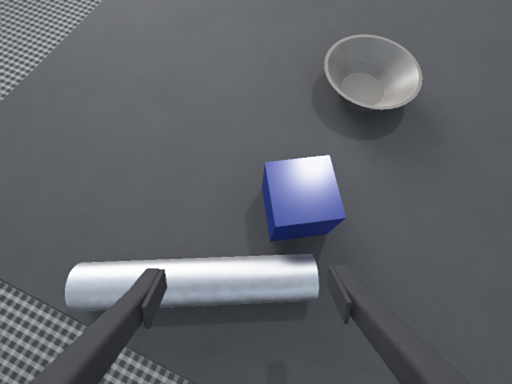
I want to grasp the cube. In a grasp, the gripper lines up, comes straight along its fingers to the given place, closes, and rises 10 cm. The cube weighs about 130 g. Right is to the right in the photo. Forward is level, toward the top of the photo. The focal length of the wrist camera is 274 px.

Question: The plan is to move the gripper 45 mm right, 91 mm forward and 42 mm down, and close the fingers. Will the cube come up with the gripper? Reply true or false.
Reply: true
